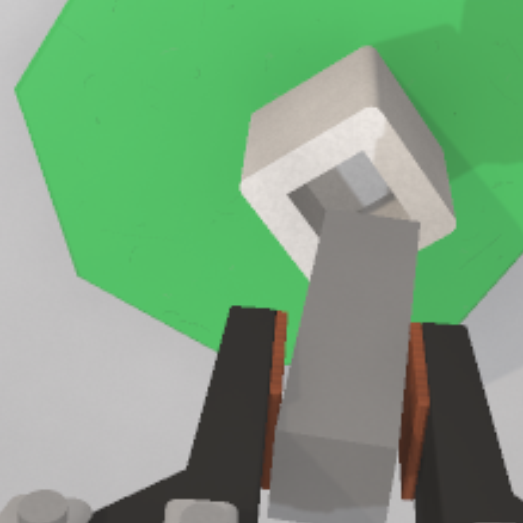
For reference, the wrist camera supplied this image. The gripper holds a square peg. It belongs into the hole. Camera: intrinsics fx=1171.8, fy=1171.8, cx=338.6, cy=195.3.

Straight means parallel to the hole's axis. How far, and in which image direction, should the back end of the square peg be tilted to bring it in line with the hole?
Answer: 7° to the right
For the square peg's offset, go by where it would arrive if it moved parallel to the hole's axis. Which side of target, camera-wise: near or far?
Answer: Far.
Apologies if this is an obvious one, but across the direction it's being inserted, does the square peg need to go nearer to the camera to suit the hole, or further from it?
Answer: nearer
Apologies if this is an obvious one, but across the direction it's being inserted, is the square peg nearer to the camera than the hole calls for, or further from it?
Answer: further
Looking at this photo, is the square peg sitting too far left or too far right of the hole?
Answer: It's sitting too far right.
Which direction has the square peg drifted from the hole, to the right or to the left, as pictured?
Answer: It has drifted to the right.
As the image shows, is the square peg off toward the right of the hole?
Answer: Yes
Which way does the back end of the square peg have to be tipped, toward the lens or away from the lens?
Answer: Toward the lens
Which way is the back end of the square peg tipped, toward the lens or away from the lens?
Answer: Away from the lens
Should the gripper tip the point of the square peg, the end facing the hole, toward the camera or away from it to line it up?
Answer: Away from it
